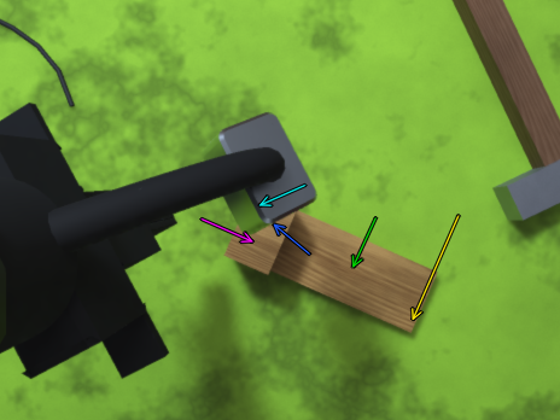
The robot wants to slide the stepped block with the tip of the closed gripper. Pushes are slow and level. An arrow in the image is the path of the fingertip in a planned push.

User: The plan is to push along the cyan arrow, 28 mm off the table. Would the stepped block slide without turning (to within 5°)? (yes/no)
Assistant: no
